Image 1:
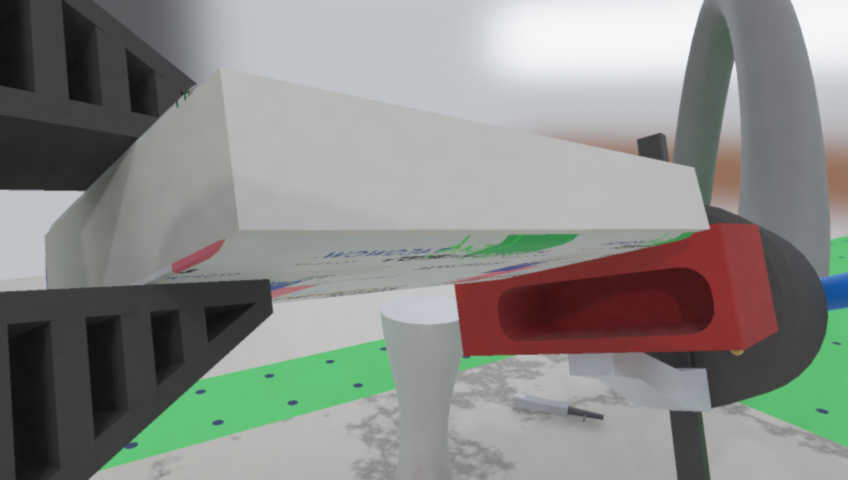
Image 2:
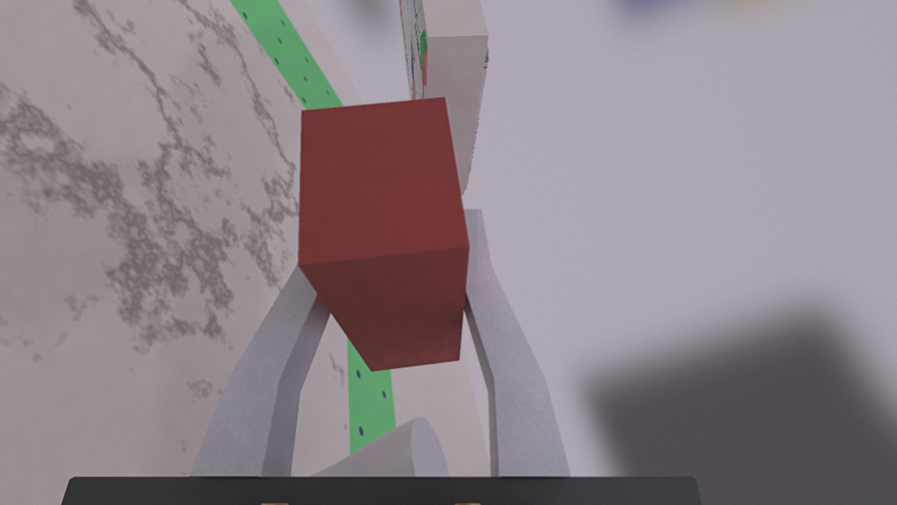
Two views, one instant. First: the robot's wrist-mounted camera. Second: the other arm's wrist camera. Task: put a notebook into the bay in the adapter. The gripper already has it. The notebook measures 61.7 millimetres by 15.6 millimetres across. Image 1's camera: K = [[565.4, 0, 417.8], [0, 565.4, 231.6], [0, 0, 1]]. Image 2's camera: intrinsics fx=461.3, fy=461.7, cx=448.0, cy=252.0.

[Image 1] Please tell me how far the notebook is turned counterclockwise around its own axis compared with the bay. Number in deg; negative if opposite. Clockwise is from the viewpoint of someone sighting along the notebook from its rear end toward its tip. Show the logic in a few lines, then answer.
Across its tip, its midline runs from [568, 201] to [581, 261]
Matched to the bay, that would run from [570, 200] to [580, 262]
So it's rolled about 4° counterclockwise
=> 4
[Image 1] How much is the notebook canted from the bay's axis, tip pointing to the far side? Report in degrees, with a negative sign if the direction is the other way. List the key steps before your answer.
If it were straight, the notebook would be seen about 28° from end-on
It's seen about 29° from end-on
Its rear end leans 29 - 28 = 1° to the far side, so its tip points to the near side
=> -1
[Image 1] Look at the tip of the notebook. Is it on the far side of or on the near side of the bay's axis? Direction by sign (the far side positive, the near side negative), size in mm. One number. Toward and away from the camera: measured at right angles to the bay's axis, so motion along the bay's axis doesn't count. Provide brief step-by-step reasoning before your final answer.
Image 1: tip at [575, 231], bay at [591, 308]
Image 2: tip at [449, 134], bay at [383, 198]
Let g be the gap along the axis, d the offset away from image 1's camera, and s the offset downward in image 1
s ≈ -20.4 mm
In image 1 it looks -1.1 mm out along the axis: 0.46 g + 0.88 d + 0.12 s = -1.1
In image 2 it looks 16.8 mm out along the axis: 0.83 g - 0.55 d - 0.06 s = 16.8
Solving: g = 14.7 mm, d = -6.1 mm
=> -6.1
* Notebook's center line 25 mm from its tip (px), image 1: [517, 231]
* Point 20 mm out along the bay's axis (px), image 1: [553, 316]
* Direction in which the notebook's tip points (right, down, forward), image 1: [0.70, 0.00, 0.71]
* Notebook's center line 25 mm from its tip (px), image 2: [439, 72]
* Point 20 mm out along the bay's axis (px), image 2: [379, 142]
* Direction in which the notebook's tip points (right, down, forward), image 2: [0.13, 0.87, -0.47]
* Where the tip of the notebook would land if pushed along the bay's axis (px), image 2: [456, 177]
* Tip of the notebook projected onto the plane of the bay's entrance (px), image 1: [601, 231]
